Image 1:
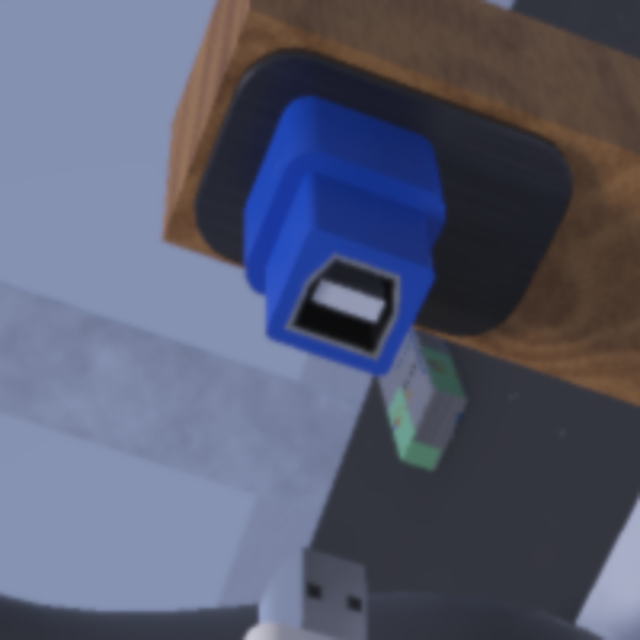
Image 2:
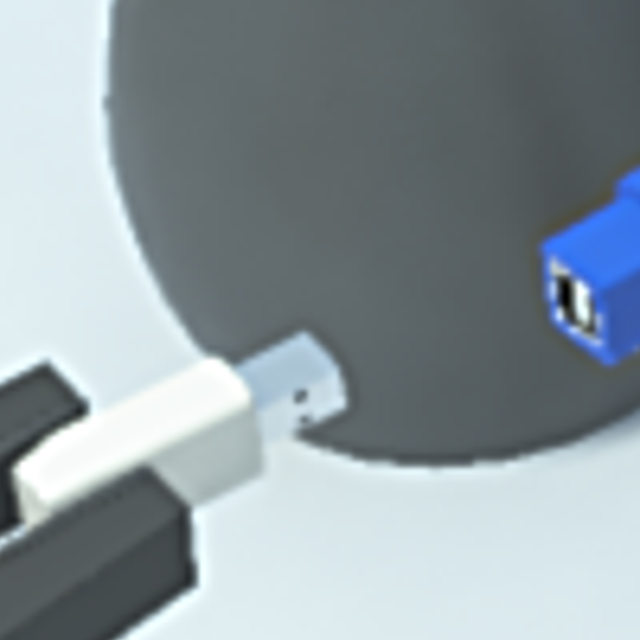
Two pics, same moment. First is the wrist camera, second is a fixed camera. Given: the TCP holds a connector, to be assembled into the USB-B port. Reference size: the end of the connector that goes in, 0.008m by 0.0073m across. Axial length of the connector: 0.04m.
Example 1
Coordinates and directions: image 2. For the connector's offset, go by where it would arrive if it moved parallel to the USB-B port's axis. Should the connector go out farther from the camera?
No
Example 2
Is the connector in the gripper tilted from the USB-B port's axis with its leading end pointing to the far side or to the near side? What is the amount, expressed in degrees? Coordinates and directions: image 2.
3 degrees to the near side
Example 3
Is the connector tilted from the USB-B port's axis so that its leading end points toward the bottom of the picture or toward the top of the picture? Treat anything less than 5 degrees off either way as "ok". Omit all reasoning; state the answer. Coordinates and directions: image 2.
ok
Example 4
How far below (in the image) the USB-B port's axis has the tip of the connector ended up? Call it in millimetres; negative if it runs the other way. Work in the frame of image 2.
-8.0
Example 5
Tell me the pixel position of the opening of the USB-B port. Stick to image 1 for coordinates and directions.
(348, 304)
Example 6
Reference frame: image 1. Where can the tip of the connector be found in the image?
(318, 586)
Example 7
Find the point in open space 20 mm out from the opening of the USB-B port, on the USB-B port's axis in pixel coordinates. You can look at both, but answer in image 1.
(358, 412)
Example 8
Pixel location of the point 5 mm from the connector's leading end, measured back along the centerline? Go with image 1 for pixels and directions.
(317, 623)
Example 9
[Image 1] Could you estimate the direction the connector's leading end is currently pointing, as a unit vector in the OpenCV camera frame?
[0.07, -0.68, 0.73]
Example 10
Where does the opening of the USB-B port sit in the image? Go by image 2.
(576, 305)
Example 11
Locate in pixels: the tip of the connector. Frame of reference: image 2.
(327, 372)
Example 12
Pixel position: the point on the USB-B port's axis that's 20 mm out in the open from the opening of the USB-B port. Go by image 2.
(443, 383)
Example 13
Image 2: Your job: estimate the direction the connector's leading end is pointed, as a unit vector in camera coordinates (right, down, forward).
[0.85, -0.42, 0.33]
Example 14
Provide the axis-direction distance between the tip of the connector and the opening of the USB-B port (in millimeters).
28.2
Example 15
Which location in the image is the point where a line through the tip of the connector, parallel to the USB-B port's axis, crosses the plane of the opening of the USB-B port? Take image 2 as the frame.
(514, 264)
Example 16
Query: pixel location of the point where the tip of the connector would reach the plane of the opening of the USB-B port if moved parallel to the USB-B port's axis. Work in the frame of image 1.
(310, 419)
